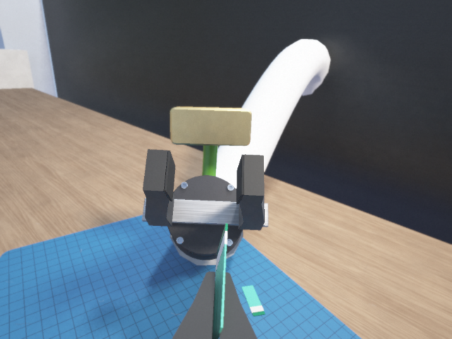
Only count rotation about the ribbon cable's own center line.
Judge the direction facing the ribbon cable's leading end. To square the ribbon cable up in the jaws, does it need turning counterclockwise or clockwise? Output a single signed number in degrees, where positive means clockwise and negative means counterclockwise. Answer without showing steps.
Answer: +11
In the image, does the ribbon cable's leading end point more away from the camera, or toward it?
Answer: Away
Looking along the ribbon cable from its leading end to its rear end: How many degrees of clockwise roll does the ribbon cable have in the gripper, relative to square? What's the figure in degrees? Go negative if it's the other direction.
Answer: -11
